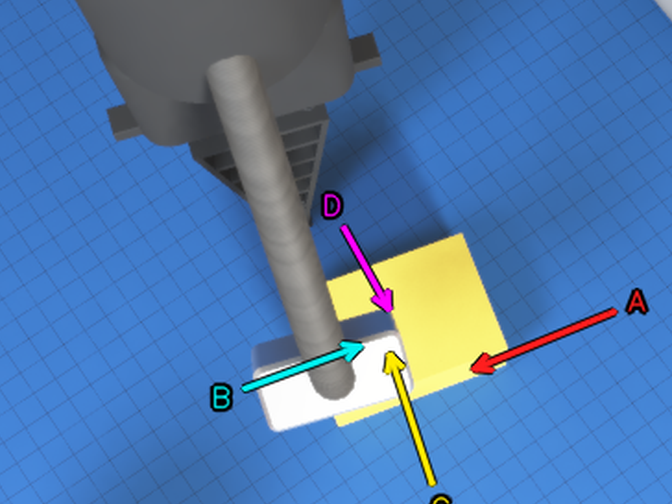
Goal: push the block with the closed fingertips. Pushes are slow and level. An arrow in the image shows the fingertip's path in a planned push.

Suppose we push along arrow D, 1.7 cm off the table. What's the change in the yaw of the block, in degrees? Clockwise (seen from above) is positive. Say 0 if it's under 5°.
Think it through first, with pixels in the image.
The push goes from (343, 227) to (388, 308).
In the image, it goes mostly down.
The center of mass is at (399, 331).
The push's line passes through the center of mass.
Pushing down, through the center of mass, slides it with almost no turn.
Answer: 0
